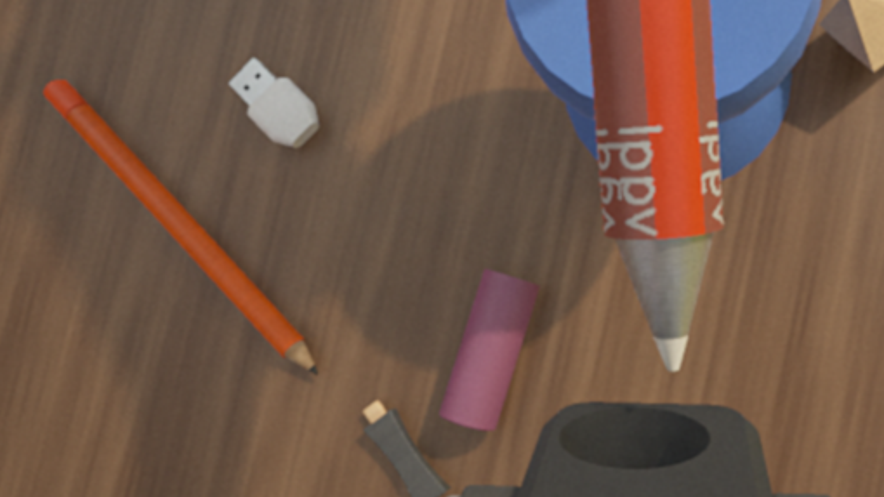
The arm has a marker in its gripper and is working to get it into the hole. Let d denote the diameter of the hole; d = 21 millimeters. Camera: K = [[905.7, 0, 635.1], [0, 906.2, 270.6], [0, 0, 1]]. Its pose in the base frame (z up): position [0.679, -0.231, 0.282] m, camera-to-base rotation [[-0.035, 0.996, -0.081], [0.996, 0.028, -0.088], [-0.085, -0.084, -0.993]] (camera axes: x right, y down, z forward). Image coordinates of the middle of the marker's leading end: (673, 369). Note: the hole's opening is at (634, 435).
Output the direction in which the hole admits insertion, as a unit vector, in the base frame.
[0.95, 0.00, -0.31]
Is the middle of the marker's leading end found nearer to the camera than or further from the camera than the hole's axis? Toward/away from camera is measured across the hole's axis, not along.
further
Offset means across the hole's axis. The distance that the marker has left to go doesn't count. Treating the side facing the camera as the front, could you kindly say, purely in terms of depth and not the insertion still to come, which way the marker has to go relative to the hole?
Toward the front
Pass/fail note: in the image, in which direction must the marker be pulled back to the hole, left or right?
Left
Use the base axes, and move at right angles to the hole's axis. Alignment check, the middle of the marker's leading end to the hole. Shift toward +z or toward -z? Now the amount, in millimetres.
5 mm +z
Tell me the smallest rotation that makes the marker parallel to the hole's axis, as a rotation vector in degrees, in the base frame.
[-2, 3, -5]
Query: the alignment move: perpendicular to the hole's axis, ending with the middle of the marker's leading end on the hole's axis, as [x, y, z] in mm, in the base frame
[1.7, -4.9, 5.3]
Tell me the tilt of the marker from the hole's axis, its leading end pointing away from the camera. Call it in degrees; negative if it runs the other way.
-4
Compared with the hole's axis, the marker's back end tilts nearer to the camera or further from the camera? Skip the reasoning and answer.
further
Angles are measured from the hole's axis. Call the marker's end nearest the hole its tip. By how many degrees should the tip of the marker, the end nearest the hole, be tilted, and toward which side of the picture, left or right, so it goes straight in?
5° to the left
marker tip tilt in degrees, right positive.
5
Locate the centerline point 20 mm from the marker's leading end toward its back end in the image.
(663, 230)
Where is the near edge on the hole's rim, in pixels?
(632, 469)
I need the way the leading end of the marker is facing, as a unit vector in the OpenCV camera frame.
[0.07, 0.98, 0.17]
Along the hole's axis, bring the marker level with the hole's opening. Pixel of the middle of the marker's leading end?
(672, 421)
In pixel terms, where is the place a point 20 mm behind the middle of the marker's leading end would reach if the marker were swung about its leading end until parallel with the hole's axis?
(675, 231)
